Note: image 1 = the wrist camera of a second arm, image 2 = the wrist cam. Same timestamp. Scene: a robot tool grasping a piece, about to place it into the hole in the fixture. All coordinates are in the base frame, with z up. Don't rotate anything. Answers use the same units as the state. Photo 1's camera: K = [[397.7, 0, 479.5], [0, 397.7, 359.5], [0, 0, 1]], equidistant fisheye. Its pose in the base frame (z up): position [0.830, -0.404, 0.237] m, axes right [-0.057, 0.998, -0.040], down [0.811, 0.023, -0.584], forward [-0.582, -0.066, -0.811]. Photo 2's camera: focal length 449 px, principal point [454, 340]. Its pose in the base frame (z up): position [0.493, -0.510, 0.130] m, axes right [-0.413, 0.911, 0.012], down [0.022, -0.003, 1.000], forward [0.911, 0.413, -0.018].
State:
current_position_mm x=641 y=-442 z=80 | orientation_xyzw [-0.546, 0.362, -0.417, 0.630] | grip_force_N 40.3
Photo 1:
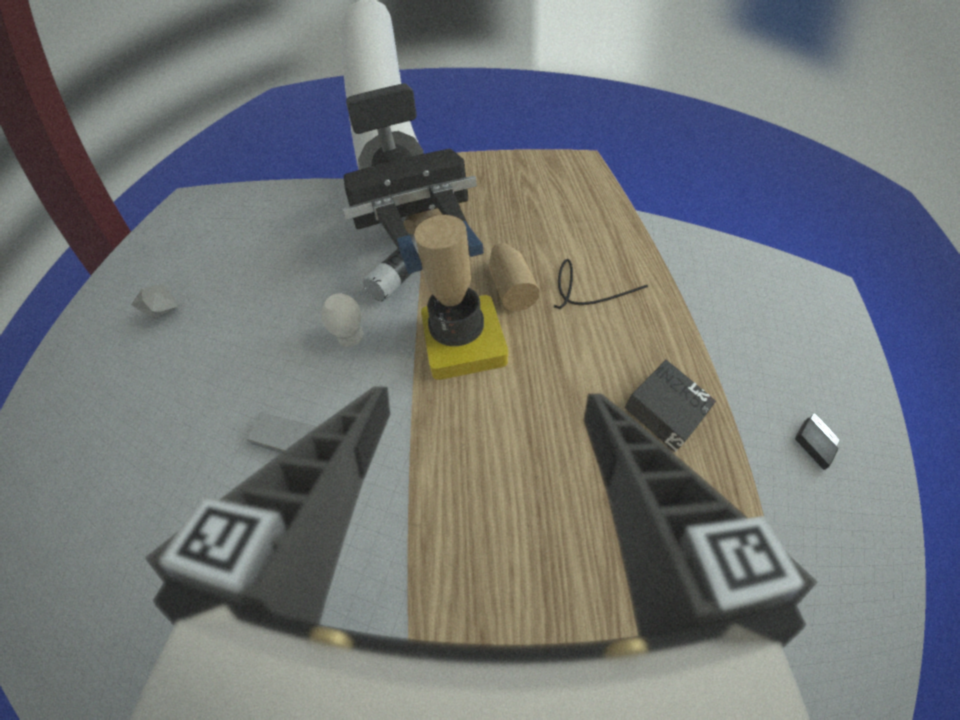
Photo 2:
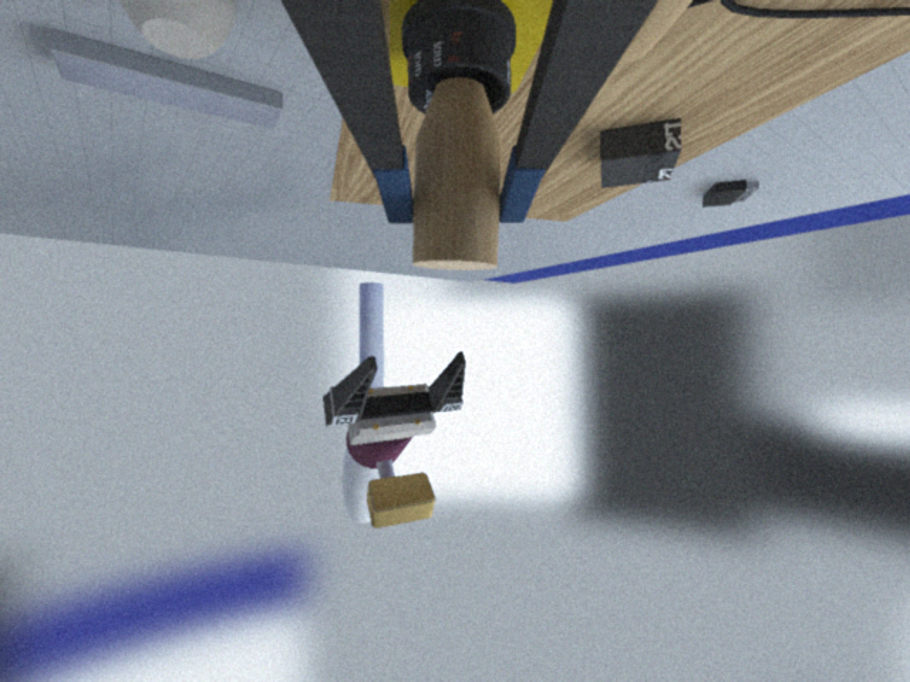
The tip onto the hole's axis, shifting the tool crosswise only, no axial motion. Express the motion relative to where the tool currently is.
x=5 y=2 z=0

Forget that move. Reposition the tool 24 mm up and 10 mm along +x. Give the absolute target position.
x=651 y=-442 z=104
